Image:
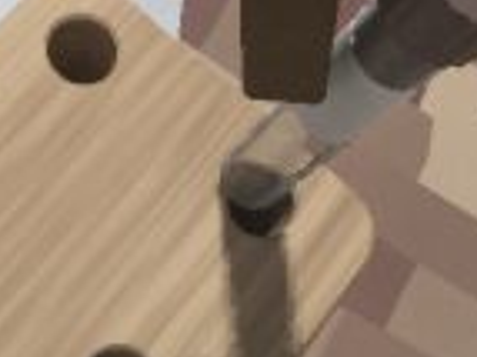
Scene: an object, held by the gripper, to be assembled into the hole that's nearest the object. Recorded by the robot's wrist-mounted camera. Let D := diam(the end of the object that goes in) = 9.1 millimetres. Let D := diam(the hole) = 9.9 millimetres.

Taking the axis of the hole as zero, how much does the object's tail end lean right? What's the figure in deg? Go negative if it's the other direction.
-3

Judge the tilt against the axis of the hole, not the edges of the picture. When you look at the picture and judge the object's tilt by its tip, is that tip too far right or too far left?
The tip is too far right.

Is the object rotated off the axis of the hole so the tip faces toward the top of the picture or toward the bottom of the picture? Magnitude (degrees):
up, 1°

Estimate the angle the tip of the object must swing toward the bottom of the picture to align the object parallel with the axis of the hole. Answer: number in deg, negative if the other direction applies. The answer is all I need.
+1

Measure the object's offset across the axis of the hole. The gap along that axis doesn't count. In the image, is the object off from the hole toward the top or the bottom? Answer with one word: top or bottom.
top

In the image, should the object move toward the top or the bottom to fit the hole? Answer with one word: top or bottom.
bottom

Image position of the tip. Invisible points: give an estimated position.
(250, 179)

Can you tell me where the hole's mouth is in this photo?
(262, 202)

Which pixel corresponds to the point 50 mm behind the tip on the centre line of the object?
(374, 64)

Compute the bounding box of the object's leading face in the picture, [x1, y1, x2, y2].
[221, 151, 278, 208]

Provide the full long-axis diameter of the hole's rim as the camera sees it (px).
70 px

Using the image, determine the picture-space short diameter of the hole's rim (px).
64 px

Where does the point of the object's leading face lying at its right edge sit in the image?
(278, 181)

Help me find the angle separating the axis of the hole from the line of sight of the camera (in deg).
22°

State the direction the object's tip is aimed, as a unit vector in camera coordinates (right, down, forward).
[-0.23, 0.20, 0.95]

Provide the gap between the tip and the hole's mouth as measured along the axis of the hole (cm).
0.14 cm

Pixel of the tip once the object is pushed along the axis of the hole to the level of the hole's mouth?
(247, 181)

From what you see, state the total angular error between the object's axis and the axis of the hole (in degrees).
3°
